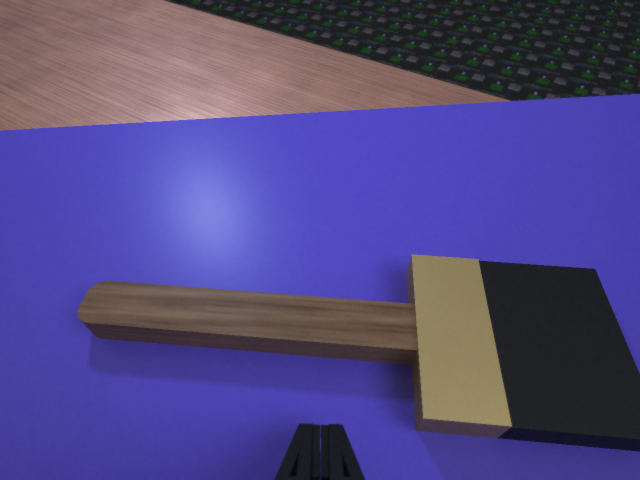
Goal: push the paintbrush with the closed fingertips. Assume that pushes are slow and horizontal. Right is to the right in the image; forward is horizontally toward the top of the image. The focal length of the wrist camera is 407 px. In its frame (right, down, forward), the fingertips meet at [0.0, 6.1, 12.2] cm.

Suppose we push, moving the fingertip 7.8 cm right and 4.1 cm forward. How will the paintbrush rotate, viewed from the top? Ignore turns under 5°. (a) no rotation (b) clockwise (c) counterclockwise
c

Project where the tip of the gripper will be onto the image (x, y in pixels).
[532, 321]

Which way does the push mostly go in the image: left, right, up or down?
right

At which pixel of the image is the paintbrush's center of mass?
[415, 334]

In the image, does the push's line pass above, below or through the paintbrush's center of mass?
Below it
